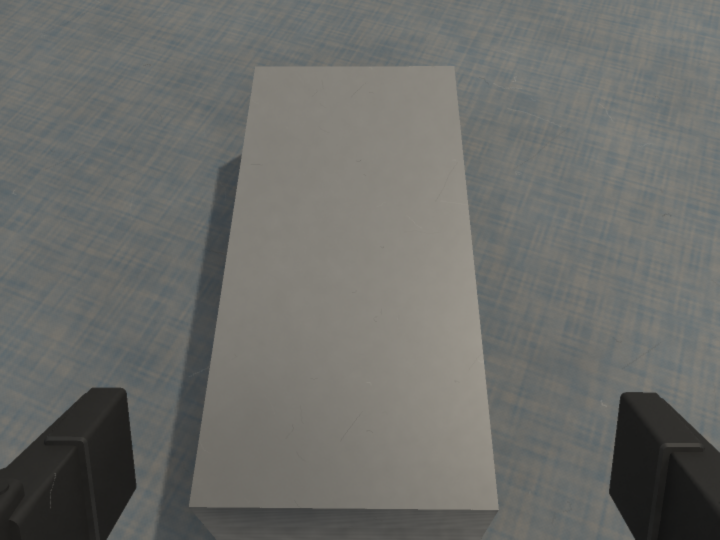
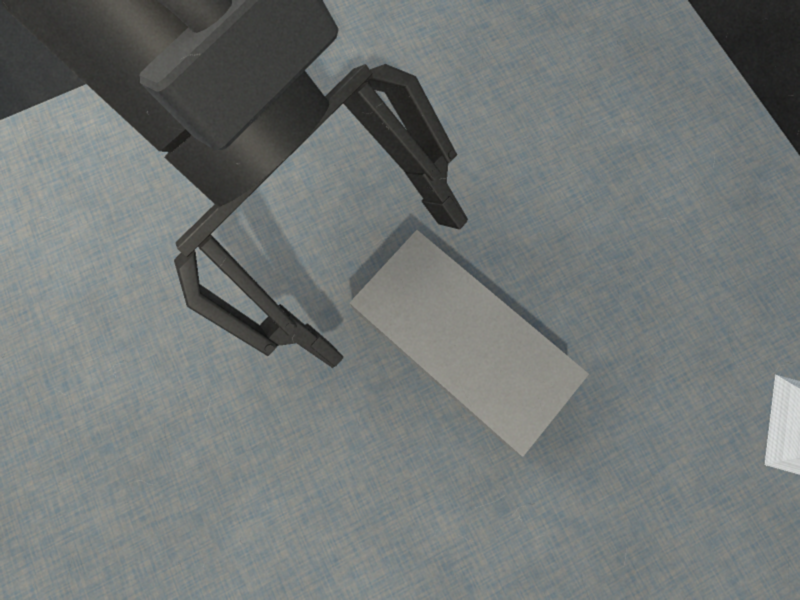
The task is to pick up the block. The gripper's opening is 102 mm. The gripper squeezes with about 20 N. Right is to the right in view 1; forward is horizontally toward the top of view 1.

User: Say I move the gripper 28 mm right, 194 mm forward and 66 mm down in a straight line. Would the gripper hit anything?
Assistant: Yes.
